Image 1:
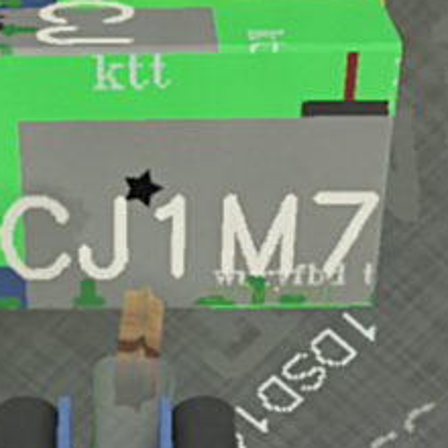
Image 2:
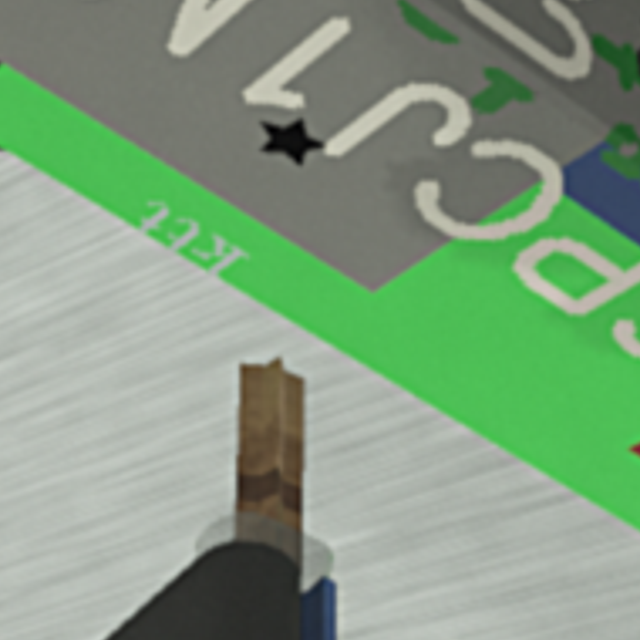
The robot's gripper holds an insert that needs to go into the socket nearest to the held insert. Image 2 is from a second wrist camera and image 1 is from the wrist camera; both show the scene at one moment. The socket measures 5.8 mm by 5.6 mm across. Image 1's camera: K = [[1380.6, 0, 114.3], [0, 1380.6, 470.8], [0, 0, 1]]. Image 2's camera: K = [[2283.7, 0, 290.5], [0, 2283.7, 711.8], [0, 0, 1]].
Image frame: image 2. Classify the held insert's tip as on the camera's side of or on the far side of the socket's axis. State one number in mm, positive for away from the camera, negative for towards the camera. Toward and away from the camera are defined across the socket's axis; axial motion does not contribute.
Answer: -3.1
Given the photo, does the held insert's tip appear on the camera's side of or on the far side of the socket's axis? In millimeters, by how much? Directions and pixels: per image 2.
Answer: 3.1 mm to the camera's side
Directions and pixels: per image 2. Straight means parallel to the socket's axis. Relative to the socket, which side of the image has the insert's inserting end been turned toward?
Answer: Left
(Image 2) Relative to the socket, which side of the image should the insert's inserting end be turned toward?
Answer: Right
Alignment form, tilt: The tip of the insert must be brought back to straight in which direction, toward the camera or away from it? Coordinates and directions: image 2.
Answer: The tip must be brought back 4° toward the camera.
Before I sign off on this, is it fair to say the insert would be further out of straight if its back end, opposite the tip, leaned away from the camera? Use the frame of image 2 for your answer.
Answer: No
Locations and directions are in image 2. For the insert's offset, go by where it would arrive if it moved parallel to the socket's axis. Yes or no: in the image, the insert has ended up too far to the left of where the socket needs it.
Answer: No
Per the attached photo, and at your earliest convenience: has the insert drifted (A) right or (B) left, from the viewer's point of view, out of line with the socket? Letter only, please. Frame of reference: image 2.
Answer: A
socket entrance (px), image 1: [142, 188]
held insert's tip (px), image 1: [142, 300]
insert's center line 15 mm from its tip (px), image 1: [134, 377]
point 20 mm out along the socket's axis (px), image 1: [144, 256]
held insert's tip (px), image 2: [269, 376]
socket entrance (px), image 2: [290, 141]
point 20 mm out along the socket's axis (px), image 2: [247, 344]
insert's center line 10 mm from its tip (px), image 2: [266, 487]
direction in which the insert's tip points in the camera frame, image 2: [0.02, -0.86, 0.51]
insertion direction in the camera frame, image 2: [0.16, -0.88, 0.45]
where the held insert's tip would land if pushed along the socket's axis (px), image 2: [321, 120]
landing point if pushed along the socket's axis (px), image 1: [139, 213]
